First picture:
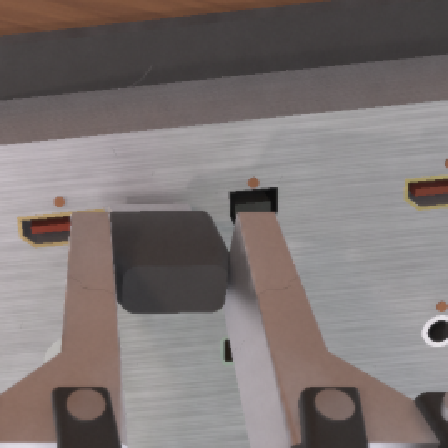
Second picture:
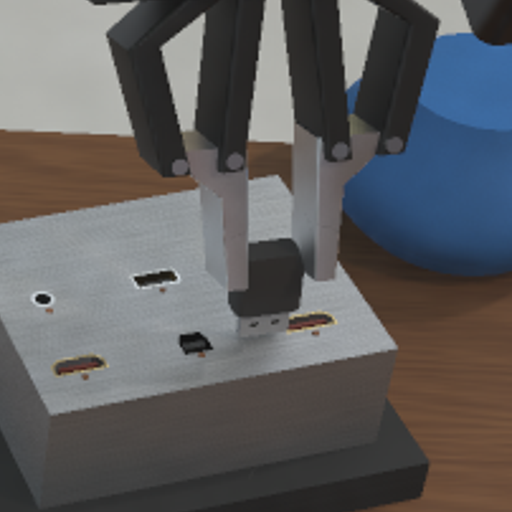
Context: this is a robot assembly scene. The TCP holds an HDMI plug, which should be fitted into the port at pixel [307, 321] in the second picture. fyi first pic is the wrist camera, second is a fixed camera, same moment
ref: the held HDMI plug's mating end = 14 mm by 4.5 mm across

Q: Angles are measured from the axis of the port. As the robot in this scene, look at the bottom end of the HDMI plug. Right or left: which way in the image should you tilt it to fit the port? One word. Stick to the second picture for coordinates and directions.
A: left
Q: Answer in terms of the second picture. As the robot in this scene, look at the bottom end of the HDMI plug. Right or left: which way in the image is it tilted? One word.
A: right
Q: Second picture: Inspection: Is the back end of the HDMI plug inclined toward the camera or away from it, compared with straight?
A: The back end is inclined 2° away from the camera.
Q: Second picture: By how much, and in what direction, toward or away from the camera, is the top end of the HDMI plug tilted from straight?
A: 2° away from the camera
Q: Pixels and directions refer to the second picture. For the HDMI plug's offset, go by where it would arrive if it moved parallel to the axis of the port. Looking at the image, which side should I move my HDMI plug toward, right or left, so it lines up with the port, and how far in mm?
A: Right, 12.1 mm
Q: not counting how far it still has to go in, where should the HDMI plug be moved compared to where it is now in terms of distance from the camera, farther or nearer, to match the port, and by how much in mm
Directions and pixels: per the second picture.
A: farther, 9.6 mm
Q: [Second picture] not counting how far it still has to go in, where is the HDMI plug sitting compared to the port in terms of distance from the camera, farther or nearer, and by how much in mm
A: nearer, 9.6 mm
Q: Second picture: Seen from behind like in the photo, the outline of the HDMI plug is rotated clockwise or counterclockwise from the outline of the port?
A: clockwise
